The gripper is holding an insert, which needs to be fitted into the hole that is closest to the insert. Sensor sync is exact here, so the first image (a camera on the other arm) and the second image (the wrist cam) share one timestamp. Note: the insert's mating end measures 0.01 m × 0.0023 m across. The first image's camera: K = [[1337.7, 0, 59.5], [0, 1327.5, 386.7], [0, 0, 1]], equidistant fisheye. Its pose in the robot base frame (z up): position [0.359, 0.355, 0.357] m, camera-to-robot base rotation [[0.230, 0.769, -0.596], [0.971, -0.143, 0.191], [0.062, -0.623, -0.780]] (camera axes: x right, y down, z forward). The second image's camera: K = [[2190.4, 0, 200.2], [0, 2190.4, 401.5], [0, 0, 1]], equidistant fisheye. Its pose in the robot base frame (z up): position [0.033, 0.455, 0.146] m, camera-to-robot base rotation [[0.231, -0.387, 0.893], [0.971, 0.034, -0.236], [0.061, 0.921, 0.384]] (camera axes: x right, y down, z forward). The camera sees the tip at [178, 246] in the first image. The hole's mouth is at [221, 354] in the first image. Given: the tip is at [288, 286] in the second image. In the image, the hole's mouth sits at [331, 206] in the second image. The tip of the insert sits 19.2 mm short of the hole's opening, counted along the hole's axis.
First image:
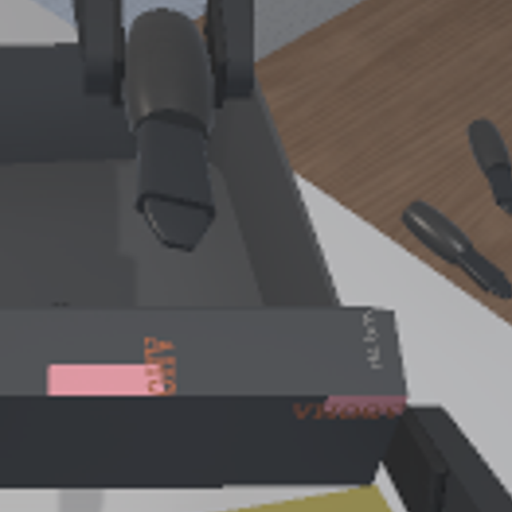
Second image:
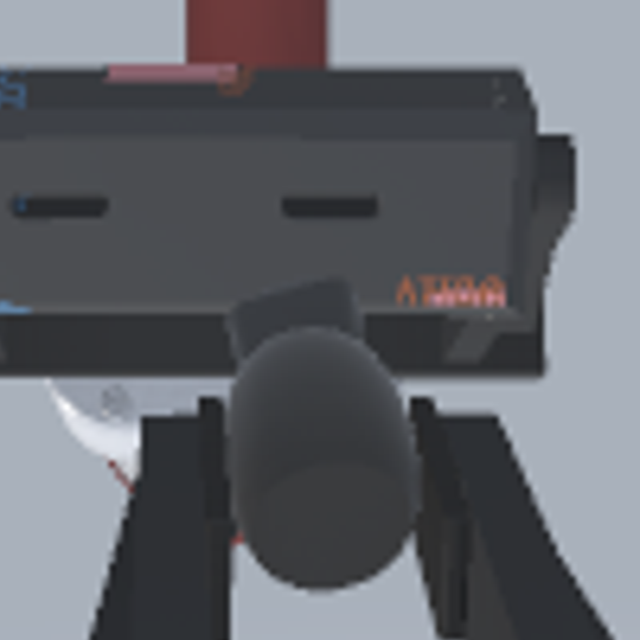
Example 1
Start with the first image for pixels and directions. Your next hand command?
Tilt the insert's rear end 6 degrees toward the camera, pivoting on its tip. Roll it 16 degrees clockwise, as seen from its rear end. Move the insert 5 mm right and 1 mm away from the camera. Then guide it straight in.
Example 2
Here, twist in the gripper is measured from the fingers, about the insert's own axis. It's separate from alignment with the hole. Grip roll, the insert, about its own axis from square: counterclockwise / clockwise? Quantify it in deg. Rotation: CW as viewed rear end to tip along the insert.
counterclockwise, 16 degrees
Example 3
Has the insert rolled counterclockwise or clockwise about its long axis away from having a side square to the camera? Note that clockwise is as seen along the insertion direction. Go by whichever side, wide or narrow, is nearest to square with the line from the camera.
counterclockwise
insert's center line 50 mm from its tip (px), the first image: [165, 49]
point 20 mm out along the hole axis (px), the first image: [212, 244]
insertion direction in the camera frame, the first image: [0.00, 0.84, -0.55]
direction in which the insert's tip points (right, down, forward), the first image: [-0.02, 0.77, -0.63]
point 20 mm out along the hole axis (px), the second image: [342, 286]
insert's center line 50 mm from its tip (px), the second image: [326, 499]
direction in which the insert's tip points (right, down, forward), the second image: [-0.02, -0.37, 0.93]
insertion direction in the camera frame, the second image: [0.00, -0.47, 0.88]
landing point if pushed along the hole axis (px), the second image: [282, 209]
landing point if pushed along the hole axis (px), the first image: [185, 352]
